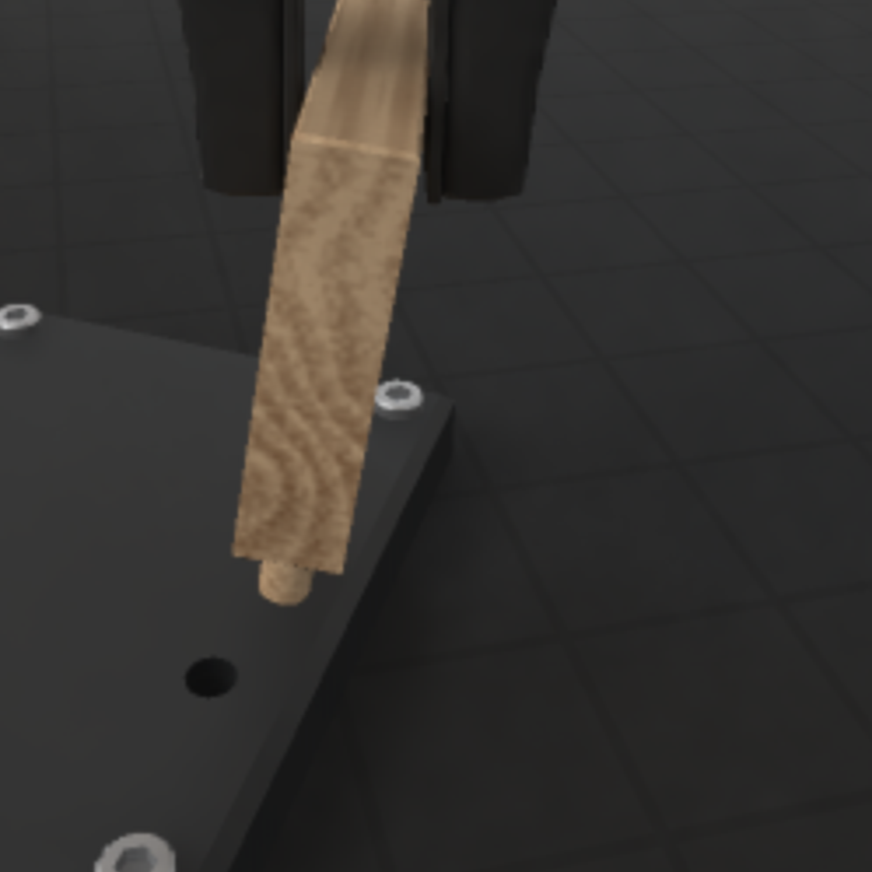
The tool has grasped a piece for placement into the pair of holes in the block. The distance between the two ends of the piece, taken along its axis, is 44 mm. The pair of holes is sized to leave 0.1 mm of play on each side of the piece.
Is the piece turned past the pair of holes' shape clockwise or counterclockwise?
counterclockwise
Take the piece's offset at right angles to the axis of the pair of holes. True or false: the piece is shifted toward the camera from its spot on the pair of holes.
False
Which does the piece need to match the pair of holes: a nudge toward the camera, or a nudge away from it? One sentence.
It needs a nudge toward the camera.
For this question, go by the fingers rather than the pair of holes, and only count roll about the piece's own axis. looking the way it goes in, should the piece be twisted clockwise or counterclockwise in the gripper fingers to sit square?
counterclockwise
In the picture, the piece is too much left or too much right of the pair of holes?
Too much right
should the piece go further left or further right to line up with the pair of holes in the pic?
further left
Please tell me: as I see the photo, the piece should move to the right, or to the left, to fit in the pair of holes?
To the left
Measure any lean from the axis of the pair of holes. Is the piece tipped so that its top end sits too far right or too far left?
right
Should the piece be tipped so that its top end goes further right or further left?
left
